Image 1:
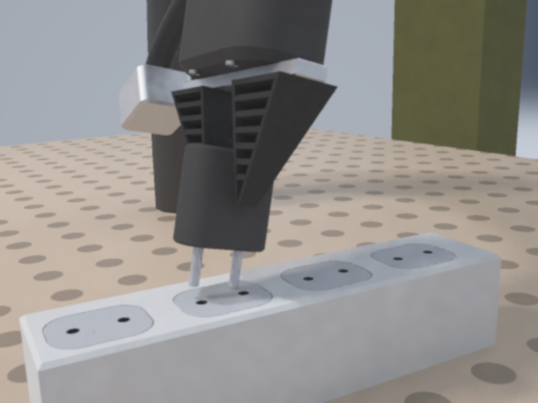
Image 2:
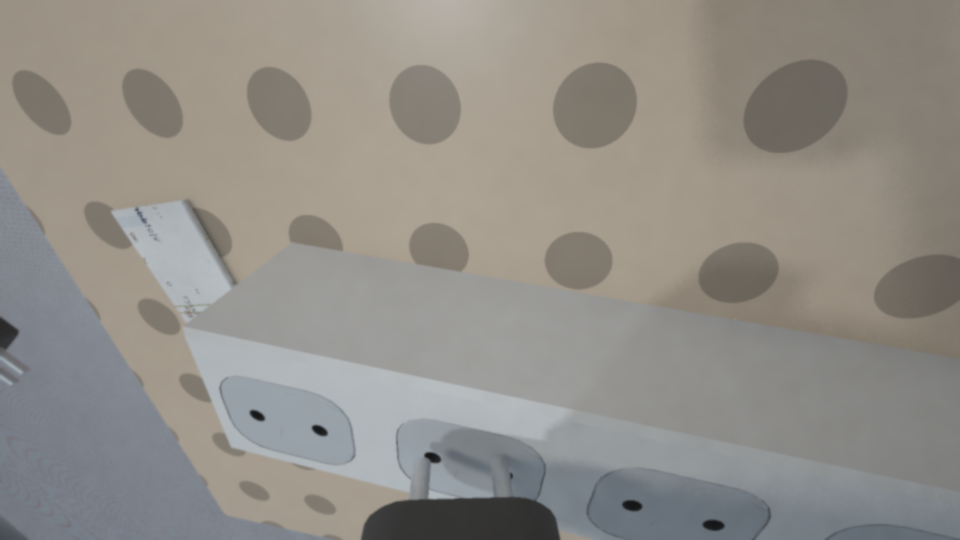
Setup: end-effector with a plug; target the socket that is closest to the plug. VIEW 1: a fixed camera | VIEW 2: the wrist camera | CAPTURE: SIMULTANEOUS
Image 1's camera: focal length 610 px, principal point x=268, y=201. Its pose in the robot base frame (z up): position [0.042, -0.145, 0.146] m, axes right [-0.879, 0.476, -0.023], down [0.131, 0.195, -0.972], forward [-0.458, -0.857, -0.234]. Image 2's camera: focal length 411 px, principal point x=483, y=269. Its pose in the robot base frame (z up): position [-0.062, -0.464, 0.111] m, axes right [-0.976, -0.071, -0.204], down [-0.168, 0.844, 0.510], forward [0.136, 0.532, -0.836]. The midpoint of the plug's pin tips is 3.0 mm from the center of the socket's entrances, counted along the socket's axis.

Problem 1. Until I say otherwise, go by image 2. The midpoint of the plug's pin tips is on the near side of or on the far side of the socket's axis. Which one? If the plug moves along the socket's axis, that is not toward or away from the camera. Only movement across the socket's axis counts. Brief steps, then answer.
Image 2: leading end at x=461, y=461, socket at x=467, y=466
Image 1: leading end at x=213, y=286, socket at x=222, y=297
Let g be the gap along the axis, d the offset away from image 2's camera, and s the offset to the right in image 2
s ≈ -2.0 mm
In image 2 it looks -0.7 mm out along the axis: 0.85 g + 0.53 d + 0.01 s = -0.7
In image 1 it looks 4.8 mm out along the axis: 0.92 g - 0.36 d + 0.11 s = 4.8
Solving: g = 3.0 mm, d = -6.2 mm
So: Near side
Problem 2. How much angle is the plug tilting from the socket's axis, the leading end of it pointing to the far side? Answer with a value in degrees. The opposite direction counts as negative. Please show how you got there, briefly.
Leading end at x=461, y=461
10 mm back along its center line: x=461, y=499
If it were straight, that would be at x=450, y=500
The difference has a component of 3.5 px to the near side
At about 2.37 px/mm, that's 3.5 / 2.37 = 1.5 mm
Its tail end leans asin(1.5 / 10) = 9° that way, so its leading end points to the far side
So: 9
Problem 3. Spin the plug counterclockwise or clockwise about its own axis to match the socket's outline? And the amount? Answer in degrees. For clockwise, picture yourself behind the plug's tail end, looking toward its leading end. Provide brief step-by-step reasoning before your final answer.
Across its leading end, its midline runs from x=413, y=462 to x=507, y=460
Matched to the socket, that would run from x=413, y=460 to x=507, y=461
So it's rolled about 3° counterclockwise
So: 3° clockwise
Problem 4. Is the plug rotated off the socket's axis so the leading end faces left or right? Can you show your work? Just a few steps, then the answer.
Leading end at x=461, y=461
10 mm back along its center line: x=461, y=499
If it were straight, that would be at x=450, y=500
The difference has a component of 10.3 px right
At about 4.46 px/mm, that's 10.3 / 4.46 = 2.3 mm
Its tail end leans asin(2.3 / 10) = 13° that way, so its leading end points left
So: Left
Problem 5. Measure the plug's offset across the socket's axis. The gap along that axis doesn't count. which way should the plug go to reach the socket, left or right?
right
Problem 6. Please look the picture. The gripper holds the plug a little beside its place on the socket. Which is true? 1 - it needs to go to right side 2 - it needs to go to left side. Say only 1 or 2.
1
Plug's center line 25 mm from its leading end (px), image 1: x=221, y=228
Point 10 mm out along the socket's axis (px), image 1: x=221, y=275
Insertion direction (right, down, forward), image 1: [0.02, 0.97, 0.23]
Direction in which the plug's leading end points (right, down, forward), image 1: [-0.14, 0.99, 0.01]
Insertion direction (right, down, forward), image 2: [0.20, -0.51, 0.84]
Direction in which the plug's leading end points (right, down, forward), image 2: [-0.05, -0.43, 0.90]
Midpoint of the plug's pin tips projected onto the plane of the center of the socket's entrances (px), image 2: x=464, y=450
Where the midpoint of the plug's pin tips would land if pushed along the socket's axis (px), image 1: x=214, y=293
